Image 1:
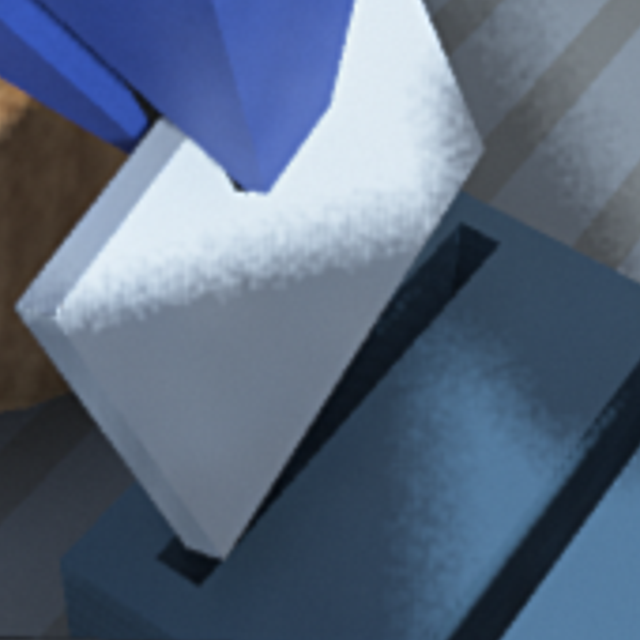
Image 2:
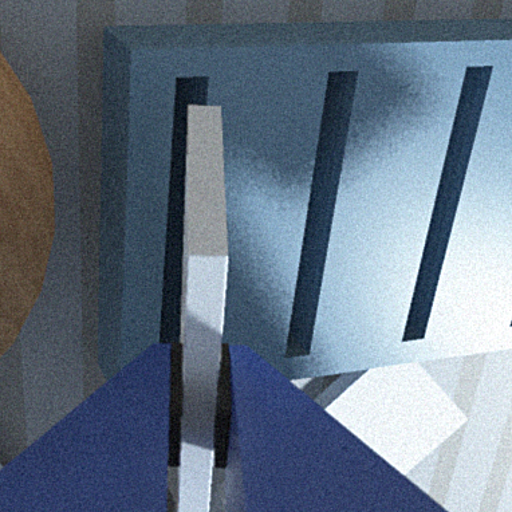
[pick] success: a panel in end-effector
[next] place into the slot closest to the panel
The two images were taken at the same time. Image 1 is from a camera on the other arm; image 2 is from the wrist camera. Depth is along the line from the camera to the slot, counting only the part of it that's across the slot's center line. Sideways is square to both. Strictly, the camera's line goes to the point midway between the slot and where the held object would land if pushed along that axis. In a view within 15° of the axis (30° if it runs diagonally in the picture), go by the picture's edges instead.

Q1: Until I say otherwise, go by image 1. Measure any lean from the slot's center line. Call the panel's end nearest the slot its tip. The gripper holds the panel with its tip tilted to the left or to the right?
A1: The tip is tilted to the right.

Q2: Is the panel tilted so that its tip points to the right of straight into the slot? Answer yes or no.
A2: yes

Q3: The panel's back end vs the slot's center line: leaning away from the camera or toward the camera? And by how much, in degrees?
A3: 1.5 degrees away

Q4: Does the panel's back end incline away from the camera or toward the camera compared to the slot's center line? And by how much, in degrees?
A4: 1.5 degrees away

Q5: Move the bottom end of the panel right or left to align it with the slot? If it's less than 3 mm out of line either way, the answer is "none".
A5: none

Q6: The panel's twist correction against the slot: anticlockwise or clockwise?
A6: The twist correction is clockwise.

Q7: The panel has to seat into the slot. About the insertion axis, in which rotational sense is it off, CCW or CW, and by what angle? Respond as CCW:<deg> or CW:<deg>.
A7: CCW:4.2
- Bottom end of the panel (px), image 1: (346, 335)
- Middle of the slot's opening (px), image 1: (342, 387)
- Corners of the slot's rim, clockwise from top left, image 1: (460, 221), (501, 243), (199, 587), (154, 558)
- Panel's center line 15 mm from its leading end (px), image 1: (302, 254)
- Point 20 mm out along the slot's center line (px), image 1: (347, 283)
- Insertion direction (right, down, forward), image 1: [-0.04, 0.72, 0.70]
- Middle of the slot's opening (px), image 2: (180, 240)
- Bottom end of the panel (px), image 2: (197, 258)
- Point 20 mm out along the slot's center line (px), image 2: (216, 284)
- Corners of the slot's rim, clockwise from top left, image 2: (175, 77), (209, 76), (184, 372), (157, 375)
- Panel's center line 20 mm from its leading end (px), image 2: (197, 325)
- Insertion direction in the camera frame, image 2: [-0.32, -0.54, 0.78]
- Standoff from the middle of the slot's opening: 9.8 mm
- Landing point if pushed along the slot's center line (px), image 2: (180, 237)
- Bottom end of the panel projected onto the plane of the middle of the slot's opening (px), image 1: (343, 385)

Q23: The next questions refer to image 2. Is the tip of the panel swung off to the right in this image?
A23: Yes.

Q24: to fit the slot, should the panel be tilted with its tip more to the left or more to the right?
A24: left
